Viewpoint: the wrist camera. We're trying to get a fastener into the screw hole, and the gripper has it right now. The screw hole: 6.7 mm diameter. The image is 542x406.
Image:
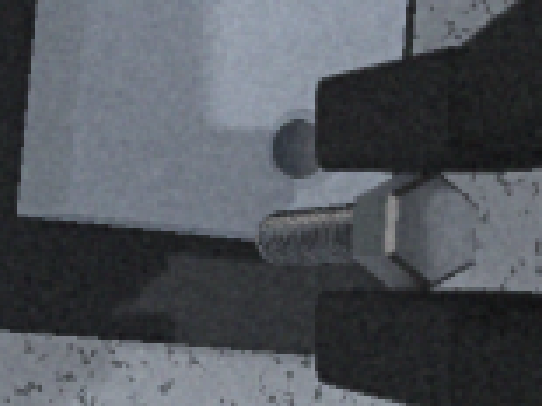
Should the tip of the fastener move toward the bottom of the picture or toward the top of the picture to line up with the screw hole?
Up
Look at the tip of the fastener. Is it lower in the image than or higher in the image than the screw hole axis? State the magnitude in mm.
Lower, 10 mm
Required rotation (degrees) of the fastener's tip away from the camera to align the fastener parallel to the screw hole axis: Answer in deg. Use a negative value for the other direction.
3
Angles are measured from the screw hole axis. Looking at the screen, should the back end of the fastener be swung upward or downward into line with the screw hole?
downward
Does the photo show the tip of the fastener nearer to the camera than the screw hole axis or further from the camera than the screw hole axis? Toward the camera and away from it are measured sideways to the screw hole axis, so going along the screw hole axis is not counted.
Nearer
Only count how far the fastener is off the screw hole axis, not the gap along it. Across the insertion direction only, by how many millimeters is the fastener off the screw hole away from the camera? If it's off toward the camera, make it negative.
-5 mm
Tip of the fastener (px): (278, 237)
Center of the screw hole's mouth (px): (304, 148)
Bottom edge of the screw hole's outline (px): (305, 178)
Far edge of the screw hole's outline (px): (331, 146)
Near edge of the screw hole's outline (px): (276, 149)
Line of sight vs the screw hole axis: 27 degrees
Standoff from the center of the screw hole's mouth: 2 mm
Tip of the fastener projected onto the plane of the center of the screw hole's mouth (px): (272, 237)
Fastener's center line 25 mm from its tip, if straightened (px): (400, 239)
